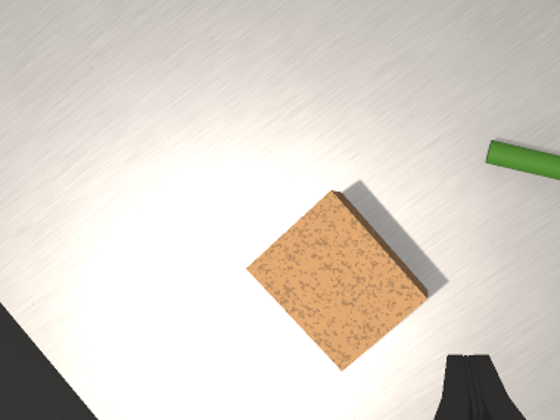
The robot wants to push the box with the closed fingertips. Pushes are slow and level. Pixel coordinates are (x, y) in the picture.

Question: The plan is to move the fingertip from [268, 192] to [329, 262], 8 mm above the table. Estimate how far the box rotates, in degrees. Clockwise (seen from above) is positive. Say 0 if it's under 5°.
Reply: 0
